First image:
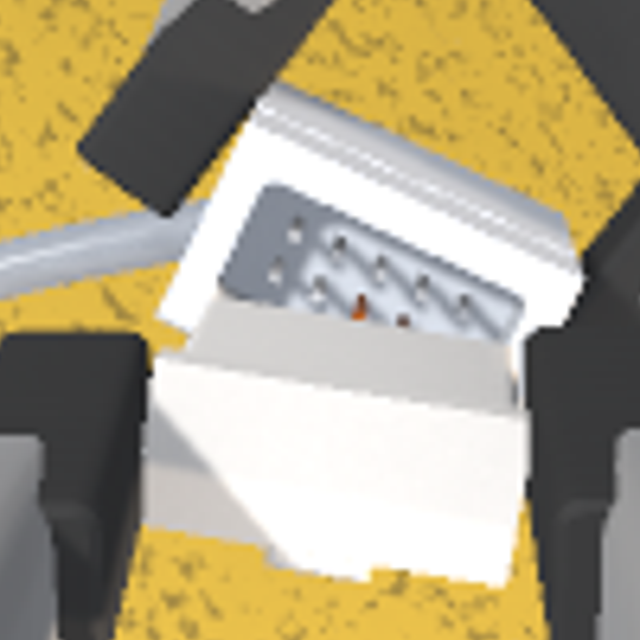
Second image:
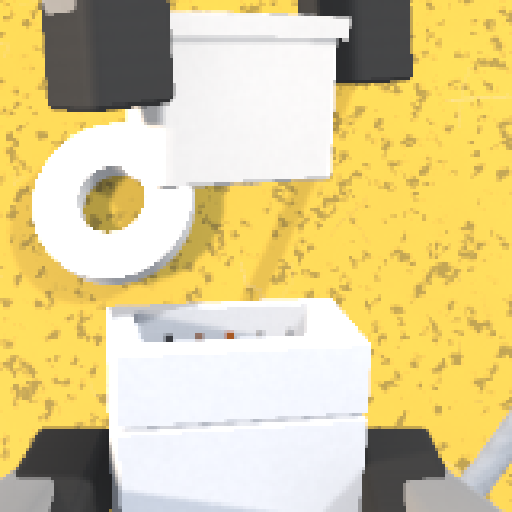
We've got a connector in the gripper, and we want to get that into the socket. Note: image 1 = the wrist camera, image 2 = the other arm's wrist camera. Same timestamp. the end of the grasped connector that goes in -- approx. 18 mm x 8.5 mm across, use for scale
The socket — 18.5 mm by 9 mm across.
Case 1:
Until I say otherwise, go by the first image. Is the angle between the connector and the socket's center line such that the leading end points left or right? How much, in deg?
right, 2 degrees

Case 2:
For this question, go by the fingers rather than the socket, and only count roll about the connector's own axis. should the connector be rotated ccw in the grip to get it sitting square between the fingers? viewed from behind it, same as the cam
yes

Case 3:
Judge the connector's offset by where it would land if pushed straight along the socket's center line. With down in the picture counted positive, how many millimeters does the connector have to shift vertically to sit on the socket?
-2 mm

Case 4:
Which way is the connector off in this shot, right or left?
It's off to the left.

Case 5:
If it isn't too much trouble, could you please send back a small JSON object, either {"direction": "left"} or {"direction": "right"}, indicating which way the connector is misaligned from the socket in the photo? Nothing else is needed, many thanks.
{"direction": "left"}

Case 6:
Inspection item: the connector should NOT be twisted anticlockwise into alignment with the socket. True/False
True

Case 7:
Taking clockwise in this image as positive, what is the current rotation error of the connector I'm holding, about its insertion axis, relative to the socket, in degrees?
-16°
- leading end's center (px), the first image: (351, 390)
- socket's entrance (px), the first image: (368, 301)
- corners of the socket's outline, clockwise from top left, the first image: (266, 175), (532, 300), (469, 424), (206, 302)
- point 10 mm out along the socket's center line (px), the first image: (364, 340)
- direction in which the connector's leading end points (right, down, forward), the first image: [0.08, -0.19, 0.98]
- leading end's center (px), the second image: (228, 176)
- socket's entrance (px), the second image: (232, 322)
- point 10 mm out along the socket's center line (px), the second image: (234, 220)
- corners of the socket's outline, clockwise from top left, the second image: (132, 312), (315, 304), (338, 333), (141, 343)
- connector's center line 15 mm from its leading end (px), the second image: (233, 17)
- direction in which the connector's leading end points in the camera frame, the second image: [-0.04, 0.95, 0.32]
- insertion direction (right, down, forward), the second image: [-0.02, 0.94, 0.35]
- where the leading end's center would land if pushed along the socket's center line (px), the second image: (226, 315)
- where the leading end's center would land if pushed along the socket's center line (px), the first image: (358, 332)

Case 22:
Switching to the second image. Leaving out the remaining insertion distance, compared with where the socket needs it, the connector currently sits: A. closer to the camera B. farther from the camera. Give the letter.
B

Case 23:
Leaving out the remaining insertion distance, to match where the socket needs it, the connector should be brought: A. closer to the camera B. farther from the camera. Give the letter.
A
